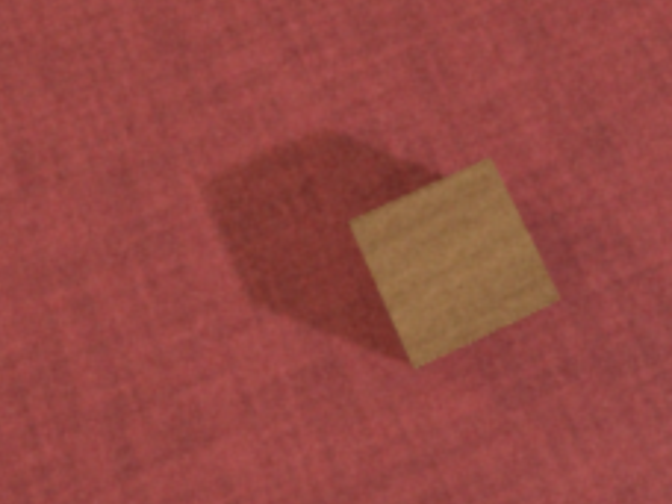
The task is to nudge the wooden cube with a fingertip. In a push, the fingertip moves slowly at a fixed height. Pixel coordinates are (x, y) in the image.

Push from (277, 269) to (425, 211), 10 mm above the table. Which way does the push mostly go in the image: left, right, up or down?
right

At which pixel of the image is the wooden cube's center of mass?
(451, 269)

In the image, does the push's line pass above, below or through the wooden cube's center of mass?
Above it

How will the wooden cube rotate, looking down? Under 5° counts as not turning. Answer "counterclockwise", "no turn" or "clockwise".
clockwise
